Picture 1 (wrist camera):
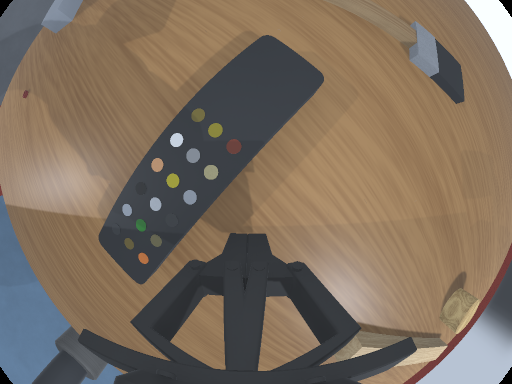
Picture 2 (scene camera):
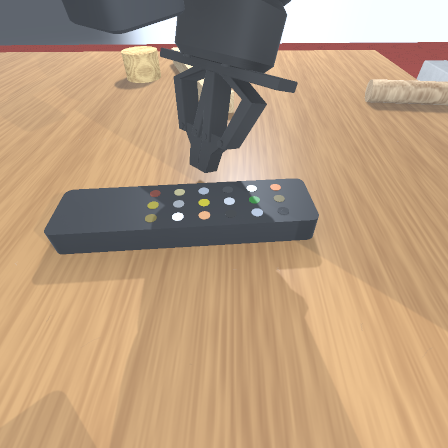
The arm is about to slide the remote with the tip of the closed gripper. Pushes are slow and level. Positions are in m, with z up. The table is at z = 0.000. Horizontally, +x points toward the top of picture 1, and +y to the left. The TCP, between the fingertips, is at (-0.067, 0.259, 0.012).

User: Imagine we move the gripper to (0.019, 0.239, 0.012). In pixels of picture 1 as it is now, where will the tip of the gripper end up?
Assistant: (284, 81)

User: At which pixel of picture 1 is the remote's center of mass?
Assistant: (193, 162)

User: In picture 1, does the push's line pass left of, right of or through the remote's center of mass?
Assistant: Right of it

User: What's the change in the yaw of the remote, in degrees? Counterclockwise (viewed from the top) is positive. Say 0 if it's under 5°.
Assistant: 14

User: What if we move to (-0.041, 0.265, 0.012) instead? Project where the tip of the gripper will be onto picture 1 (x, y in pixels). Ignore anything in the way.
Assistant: (234, 194)

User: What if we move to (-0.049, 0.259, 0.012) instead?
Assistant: (247, 209)
